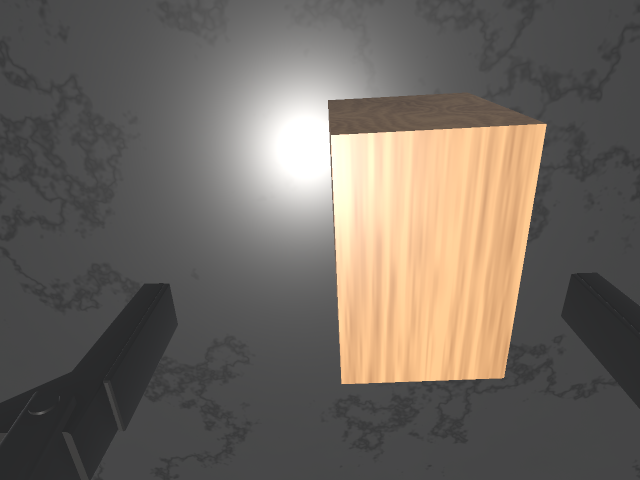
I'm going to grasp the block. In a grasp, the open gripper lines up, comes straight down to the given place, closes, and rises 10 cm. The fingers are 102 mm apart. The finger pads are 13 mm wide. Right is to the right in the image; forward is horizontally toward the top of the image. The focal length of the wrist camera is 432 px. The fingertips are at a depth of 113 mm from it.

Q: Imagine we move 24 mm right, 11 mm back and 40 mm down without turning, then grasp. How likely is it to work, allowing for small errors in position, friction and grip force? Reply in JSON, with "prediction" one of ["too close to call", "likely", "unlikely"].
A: {"prediction": "likely"}

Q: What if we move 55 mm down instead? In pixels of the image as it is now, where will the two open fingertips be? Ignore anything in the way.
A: (219, 222) and (490, 215)

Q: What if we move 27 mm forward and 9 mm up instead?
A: (143, 223) and (617, 210)
